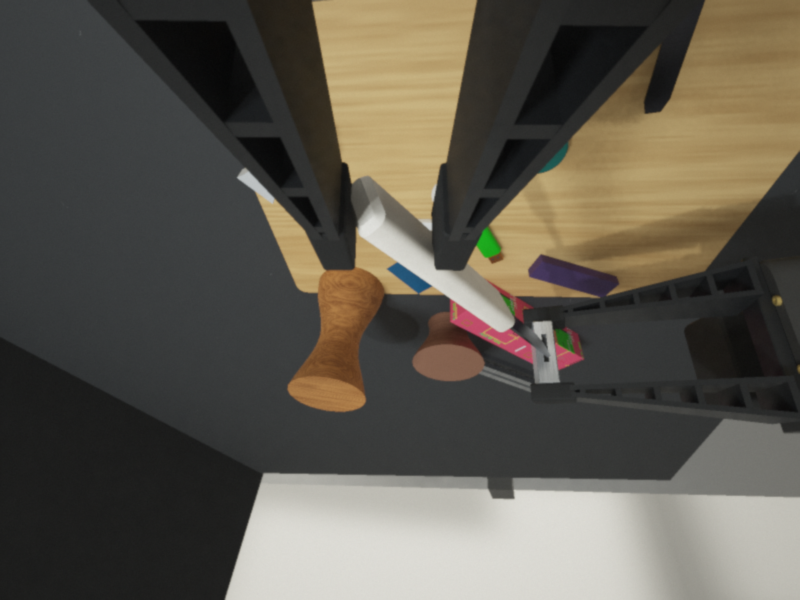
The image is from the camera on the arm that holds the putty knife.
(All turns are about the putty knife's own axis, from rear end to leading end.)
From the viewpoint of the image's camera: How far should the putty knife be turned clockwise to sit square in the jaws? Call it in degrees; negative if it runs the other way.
20
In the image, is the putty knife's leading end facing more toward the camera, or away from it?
away
